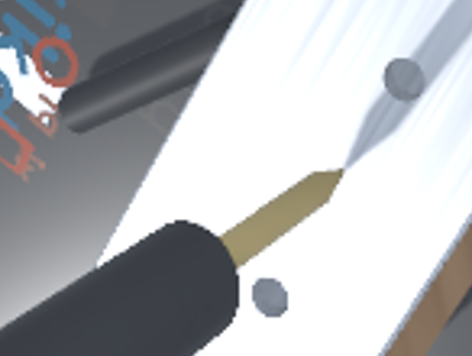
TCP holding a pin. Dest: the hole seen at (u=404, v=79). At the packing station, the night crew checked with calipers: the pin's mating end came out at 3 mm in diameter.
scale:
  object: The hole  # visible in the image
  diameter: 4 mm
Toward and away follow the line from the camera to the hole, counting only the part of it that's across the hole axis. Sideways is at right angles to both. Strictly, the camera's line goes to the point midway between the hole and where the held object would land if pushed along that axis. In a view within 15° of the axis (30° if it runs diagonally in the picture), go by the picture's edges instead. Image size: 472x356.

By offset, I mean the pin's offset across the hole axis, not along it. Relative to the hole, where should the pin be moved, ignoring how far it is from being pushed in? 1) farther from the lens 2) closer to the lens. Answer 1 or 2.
2

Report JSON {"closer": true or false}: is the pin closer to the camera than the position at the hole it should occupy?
{"closer": false}

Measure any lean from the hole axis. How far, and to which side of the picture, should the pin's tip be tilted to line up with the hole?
6° to the left

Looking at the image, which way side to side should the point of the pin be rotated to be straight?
Left
